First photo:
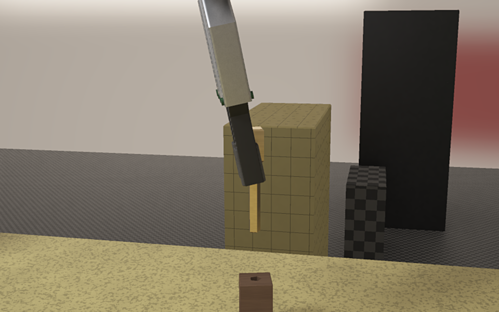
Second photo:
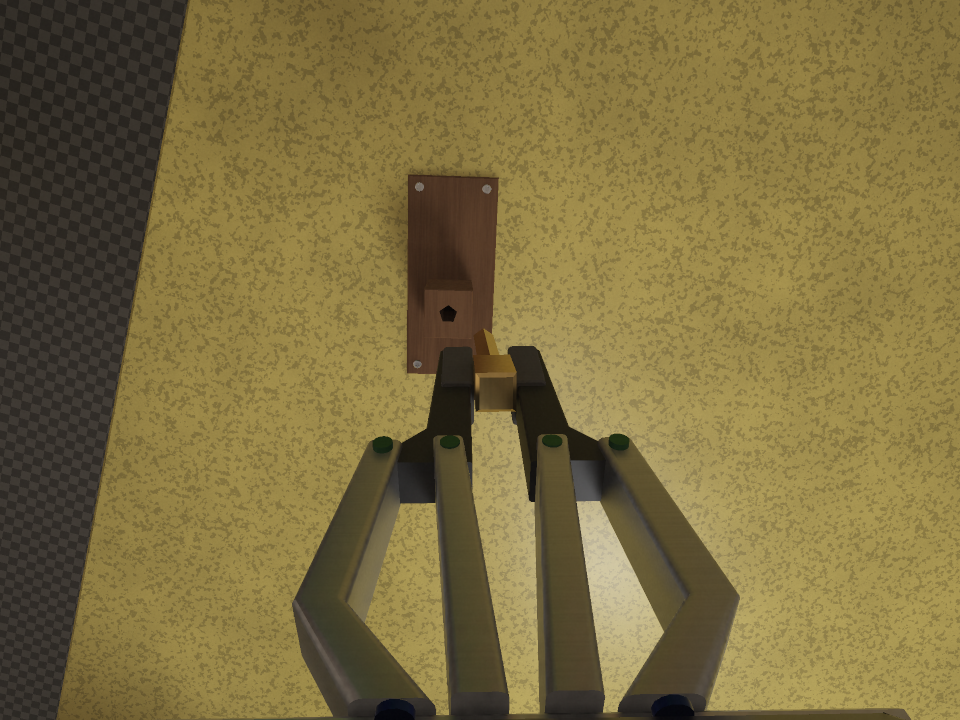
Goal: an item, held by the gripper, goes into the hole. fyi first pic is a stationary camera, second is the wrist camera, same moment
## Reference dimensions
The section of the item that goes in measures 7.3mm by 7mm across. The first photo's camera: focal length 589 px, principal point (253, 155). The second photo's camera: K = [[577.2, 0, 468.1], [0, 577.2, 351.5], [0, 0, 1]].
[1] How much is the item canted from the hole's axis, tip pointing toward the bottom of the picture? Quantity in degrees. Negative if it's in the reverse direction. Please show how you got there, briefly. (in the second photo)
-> Tip at (483, 337)
50 mm back along its center line: (492, 375)
If it were straight, that would be at (490, 375)
The difference has a component of 0.3 px toward the top of the picture
At about 3.33 px/mm, that's 0.3 / 3.33 = 0.1 mm
Its back end leans asin(0.1 / 50) = 0° that way
Answer: 0
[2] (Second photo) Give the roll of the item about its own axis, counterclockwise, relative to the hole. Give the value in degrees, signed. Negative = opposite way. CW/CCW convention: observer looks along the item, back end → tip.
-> +2
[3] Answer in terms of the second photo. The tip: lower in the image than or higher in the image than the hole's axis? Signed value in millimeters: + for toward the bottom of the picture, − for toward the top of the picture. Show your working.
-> Tip at (483, 337), hole at (448, 314)
Gap along the axis ≈ 38.5 mm
Pushed straight in, it lands at (479, 318)
Its miss has a component of 4.5 px toward the bottom of the picture
Scale that way ≈ 2.26 px/mm
Offset = 4.5 / 2.26 = 2.0 mm
Answer: +2.0
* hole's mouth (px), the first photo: (255, 278)
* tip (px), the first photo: (254, 231)
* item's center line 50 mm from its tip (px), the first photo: (254, 154)
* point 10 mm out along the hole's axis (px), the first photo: (255, 264)
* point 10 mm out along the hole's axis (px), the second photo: (447, 318)
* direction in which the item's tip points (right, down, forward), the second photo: [-0.03, -0.24, 0.97]
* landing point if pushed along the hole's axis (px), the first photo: (254, 287)
